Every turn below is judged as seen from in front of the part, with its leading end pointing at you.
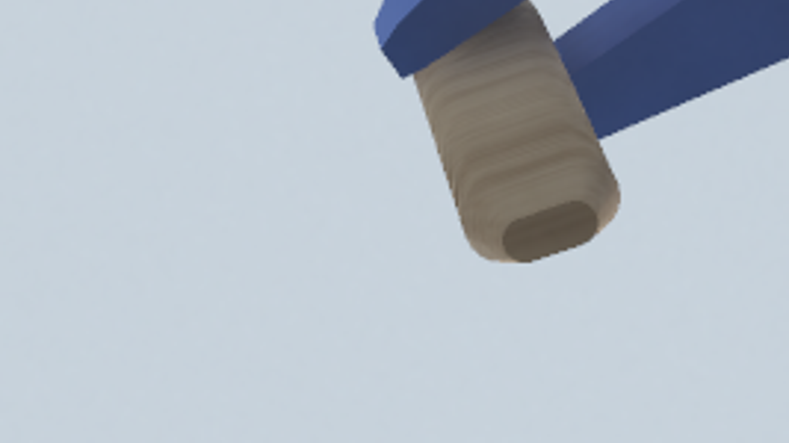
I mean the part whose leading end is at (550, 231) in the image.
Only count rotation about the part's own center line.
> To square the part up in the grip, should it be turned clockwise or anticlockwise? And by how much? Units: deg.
17° anticlockwise
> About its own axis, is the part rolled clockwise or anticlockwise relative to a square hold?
Clockwise
